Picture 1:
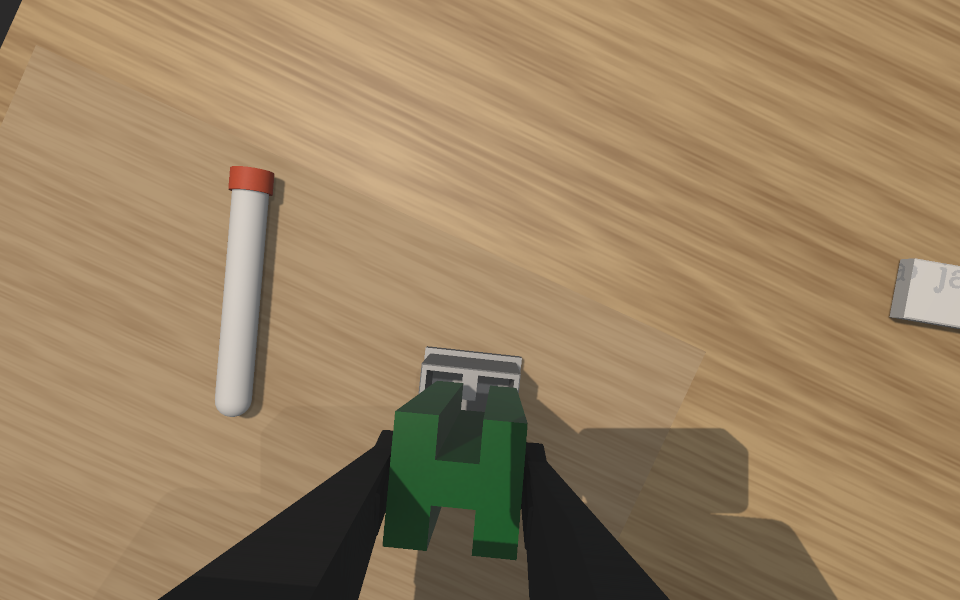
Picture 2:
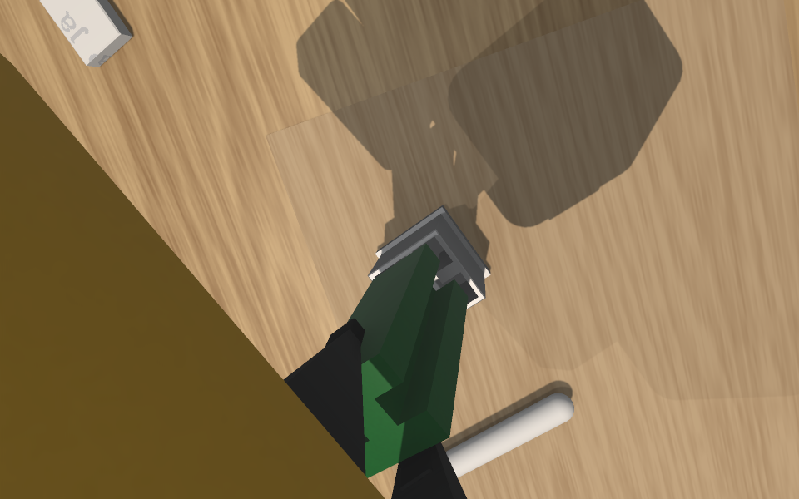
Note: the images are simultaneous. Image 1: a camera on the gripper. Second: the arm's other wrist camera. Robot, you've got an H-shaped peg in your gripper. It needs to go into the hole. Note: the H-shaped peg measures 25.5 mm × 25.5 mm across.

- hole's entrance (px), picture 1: [465, 418]
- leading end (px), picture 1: [473, 424]
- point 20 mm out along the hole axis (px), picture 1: [463, 433]
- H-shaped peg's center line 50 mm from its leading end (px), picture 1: [463, 458]
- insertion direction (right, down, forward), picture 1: [0.01, -0.02, 1.00]
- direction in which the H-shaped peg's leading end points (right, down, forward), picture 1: [0.03, 0.06, 1.00]
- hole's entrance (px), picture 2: [425, 287]
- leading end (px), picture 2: [419, 288]
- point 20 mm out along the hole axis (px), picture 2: [420, 306]
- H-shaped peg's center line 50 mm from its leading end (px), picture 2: [392, 362]
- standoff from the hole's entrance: 7.3 mm
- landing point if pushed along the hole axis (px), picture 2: [422, 281]
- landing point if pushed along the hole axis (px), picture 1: [473, 419]

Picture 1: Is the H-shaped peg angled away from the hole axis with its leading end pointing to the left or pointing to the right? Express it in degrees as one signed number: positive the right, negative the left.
1

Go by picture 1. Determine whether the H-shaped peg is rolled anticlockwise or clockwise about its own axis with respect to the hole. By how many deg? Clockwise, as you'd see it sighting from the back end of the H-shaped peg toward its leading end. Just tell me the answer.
anticlockwise, 1°

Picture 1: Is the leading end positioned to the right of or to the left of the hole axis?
right

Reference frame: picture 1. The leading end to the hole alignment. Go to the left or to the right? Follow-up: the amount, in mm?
left, 2.6 mm

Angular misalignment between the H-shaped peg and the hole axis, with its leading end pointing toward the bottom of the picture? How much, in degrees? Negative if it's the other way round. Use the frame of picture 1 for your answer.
5

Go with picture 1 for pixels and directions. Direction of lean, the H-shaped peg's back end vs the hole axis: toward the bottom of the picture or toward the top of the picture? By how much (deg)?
up, 5°
